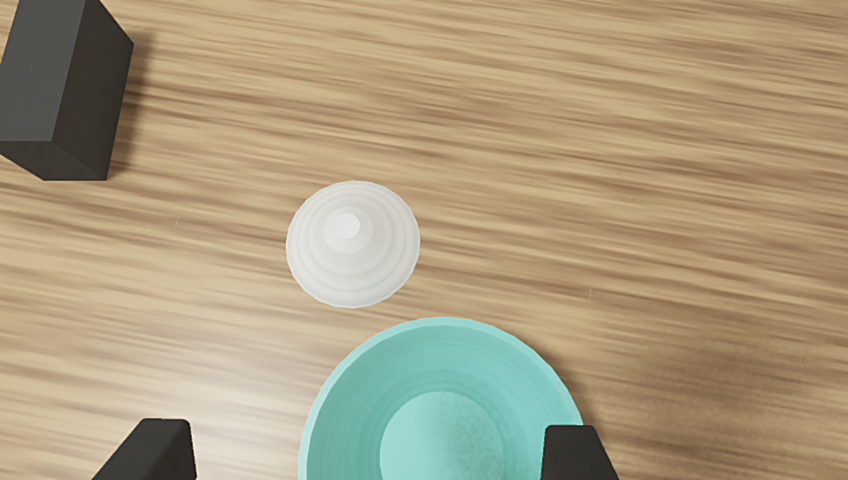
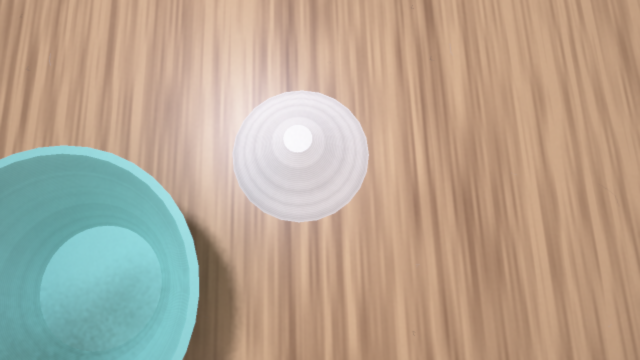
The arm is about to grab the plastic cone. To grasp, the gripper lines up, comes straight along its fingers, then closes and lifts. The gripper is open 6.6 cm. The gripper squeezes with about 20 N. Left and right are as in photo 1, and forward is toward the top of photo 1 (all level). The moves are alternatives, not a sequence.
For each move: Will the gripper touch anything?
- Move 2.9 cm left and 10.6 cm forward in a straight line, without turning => No
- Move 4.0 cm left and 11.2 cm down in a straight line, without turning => No
